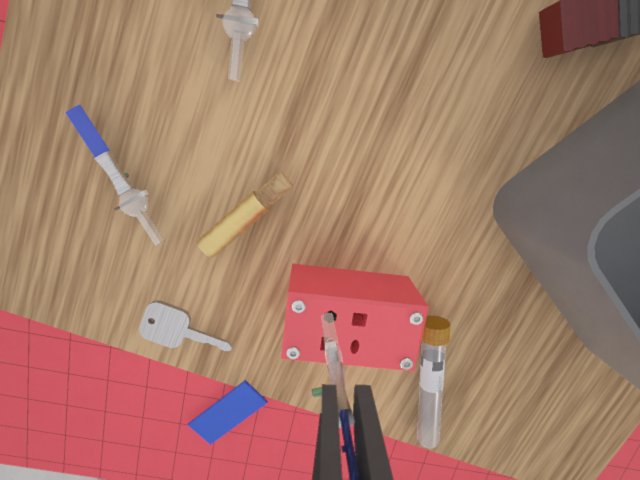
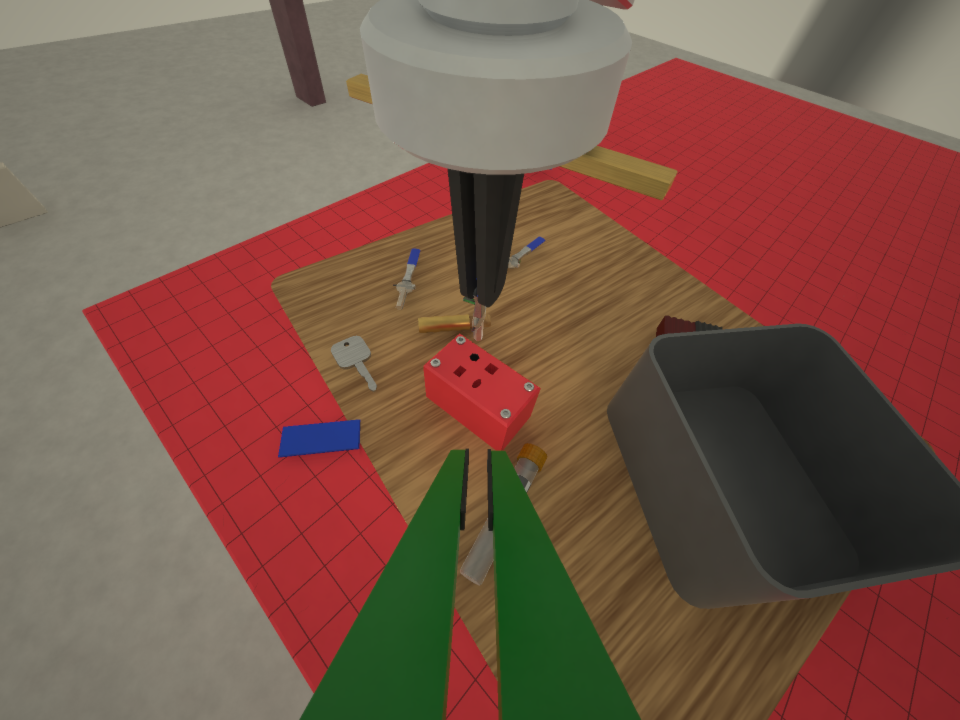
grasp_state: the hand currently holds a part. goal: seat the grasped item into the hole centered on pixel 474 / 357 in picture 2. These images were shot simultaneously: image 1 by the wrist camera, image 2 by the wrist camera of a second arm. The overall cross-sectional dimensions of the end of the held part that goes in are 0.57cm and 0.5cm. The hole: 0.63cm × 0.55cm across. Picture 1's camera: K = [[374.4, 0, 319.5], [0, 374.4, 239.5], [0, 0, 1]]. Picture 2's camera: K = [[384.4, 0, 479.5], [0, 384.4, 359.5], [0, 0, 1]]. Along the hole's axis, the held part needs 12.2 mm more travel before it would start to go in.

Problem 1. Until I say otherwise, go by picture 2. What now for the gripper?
Swing the part's back end 11° away from the camera, pivoting on its tip. Turn it 18° clockwise, as seen from its back end. Shift the part 0.11 cm left and 0.63 cm towards the camera. Then push it straight in.
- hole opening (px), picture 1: (330, 316)
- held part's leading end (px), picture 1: (327, 317)
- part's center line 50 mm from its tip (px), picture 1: (344, 421)
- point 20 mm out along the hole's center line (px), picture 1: (332, 340)
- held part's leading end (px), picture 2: (478, 337)
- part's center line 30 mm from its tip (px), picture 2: (479, 311)
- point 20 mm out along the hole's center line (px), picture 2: (476, 337)
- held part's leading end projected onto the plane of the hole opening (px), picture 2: (476, 349)
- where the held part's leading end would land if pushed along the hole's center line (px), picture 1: (326, 304)
